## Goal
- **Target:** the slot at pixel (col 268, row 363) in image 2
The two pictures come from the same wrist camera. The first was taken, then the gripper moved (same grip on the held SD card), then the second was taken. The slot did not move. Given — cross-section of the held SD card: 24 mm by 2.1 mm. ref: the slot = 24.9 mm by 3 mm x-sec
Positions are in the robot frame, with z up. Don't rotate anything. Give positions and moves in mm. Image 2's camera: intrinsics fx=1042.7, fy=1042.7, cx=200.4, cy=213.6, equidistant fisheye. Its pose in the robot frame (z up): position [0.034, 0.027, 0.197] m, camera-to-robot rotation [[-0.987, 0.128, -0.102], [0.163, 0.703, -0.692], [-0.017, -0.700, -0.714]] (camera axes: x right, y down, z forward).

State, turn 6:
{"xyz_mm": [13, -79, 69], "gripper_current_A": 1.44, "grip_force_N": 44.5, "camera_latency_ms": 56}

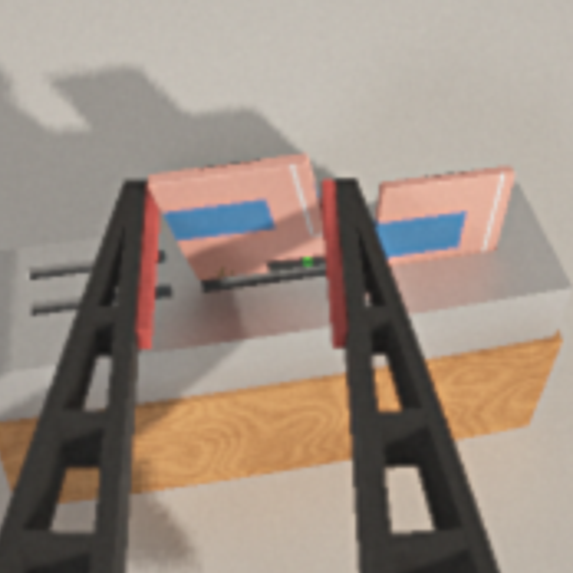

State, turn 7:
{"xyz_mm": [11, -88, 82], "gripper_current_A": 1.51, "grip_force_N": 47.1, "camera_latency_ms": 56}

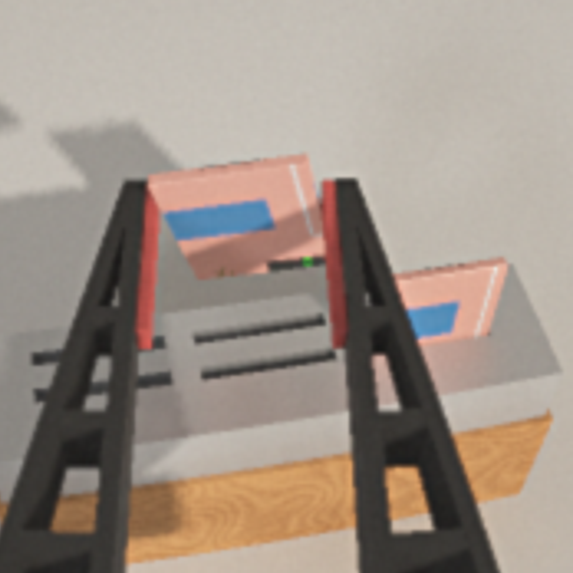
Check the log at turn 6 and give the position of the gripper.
[13, -79, 69]
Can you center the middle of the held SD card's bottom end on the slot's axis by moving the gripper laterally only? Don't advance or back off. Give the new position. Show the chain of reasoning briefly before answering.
Now at [11, -88, 82]
Move by [0, 8, 0]
x: 11 + 0 = 11
y: -88 + 8 = -80
z: 82 + 0 = 82
Final answer: [11, -80, 82]
